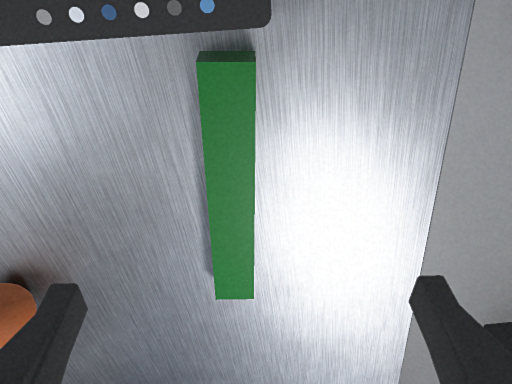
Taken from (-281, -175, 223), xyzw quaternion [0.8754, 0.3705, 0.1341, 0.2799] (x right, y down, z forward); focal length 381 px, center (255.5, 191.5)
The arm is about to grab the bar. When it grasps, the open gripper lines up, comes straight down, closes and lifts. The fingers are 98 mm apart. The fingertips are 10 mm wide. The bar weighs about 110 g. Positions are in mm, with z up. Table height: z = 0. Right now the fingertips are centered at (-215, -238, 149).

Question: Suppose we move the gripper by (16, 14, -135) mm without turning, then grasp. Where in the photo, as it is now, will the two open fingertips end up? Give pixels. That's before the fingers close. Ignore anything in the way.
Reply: (199, 110) and (365, 108)

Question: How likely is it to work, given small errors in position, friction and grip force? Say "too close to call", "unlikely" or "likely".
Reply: too close to call
